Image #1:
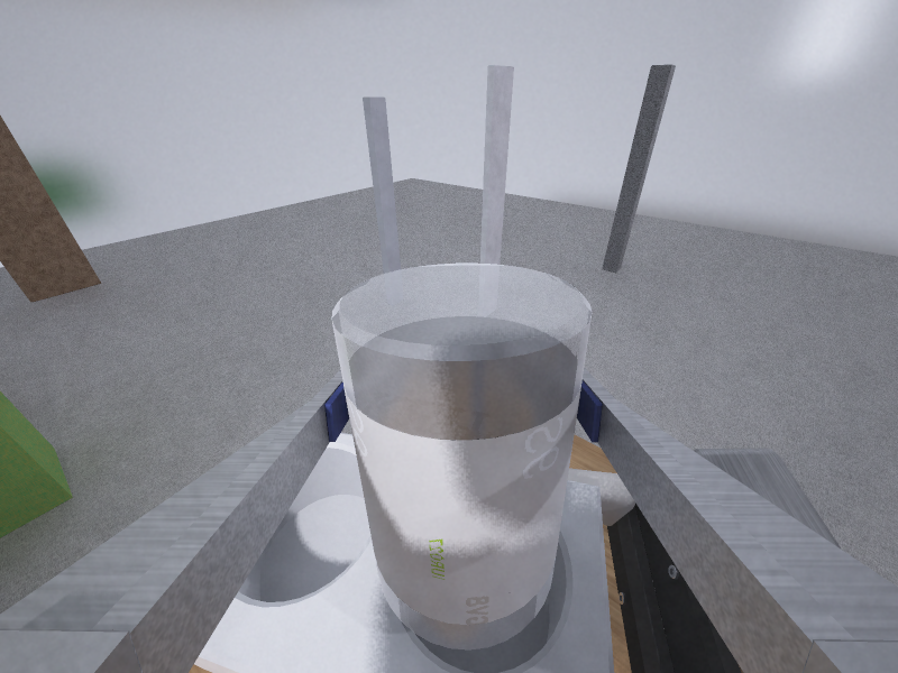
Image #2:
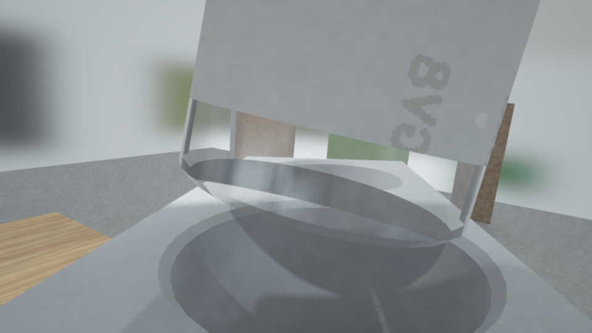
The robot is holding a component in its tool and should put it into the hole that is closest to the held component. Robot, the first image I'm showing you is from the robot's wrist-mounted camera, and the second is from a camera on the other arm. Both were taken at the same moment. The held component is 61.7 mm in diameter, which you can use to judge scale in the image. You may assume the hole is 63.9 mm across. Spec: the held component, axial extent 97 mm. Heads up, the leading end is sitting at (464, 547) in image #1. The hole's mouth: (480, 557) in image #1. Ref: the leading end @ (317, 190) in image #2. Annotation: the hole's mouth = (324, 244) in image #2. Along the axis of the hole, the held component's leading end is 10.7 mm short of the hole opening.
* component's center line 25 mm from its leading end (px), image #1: (464, 497)
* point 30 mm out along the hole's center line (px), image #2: (329, 105)
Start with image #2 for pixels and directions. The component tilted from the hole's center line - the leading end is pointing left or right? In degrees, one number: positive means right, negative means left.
-12
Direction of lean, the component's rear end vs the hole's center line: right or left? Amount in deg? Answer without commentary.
12° right
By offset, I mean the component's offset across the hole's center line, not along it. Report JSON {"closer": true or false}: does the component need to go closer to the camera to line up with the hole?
{"closer": true}
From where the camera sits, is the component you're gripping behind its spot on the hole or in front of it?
Behind
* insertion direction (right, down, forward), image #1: [0.02, 0.80, 0.60]
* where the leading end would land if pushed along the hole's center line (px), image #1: (465, 559)
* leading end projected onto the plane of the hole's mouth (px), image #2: (316, 234)
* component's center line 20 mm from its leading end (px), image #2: (338, 104)
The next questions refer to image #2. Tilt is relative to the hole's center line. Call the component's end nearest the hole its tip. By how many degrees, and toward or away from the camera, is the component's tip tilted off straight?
3 degrees, toward the camera.
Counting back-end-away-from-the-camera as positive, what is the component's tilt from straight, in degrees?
3 degrees
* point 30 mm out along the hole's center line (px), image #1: (482, 519)
